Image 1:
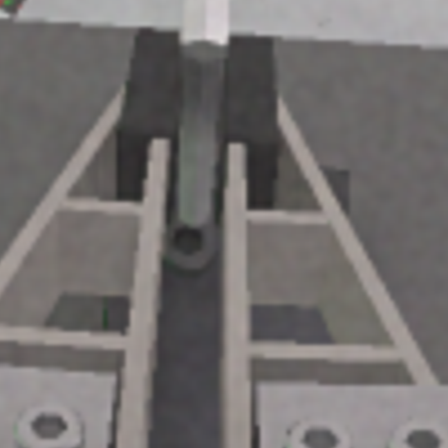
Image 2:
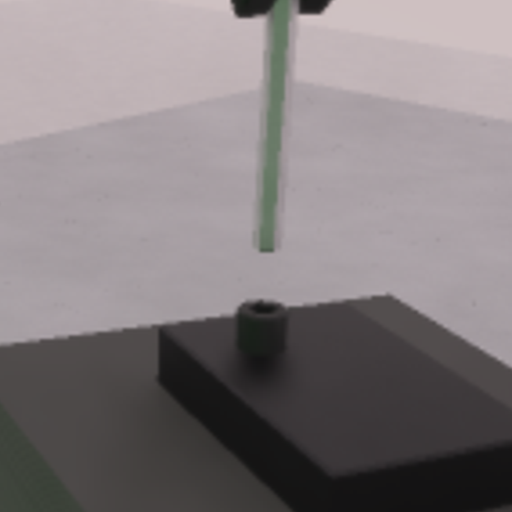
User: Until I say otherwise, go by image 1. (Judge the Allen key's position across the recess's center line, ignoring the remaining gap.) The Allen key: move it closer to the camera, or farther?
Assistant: Closer
